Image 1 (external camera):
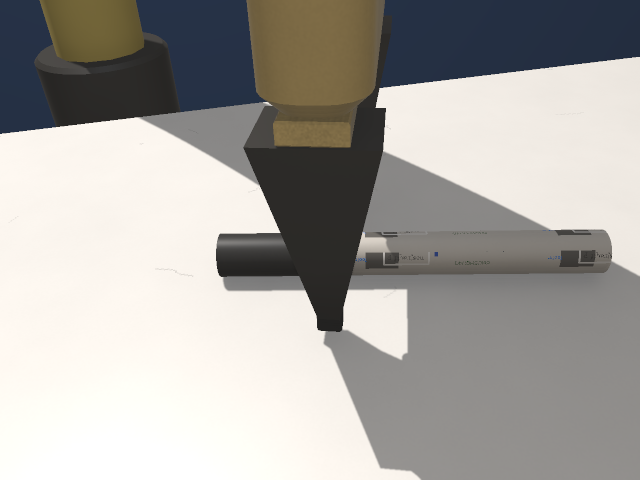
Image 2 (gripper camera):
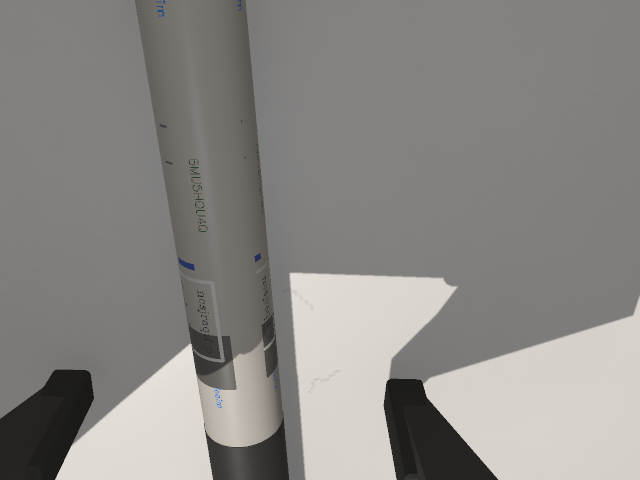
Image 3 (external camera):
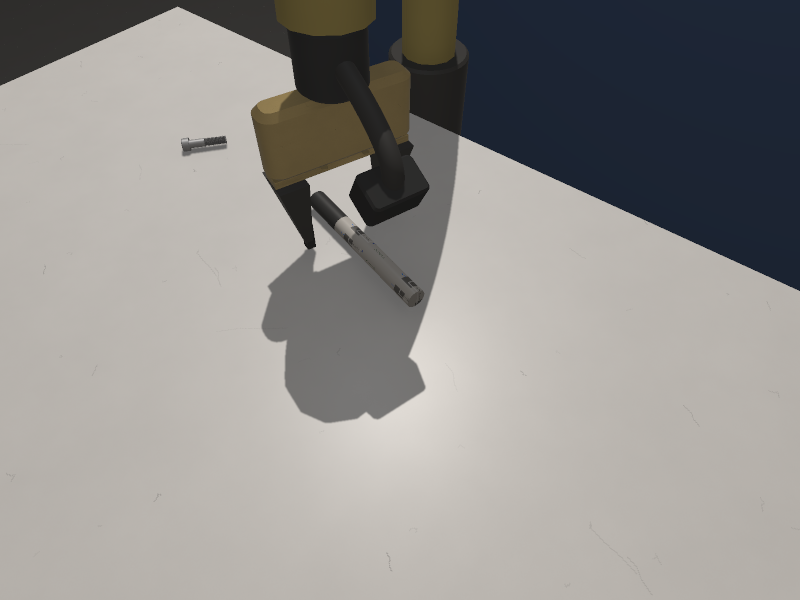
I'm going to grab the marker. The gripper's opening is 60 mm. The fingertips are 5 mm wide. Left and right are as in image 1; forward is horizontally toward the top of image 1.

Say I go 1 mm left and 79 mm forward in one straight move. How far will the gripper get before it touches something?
About 22 mm
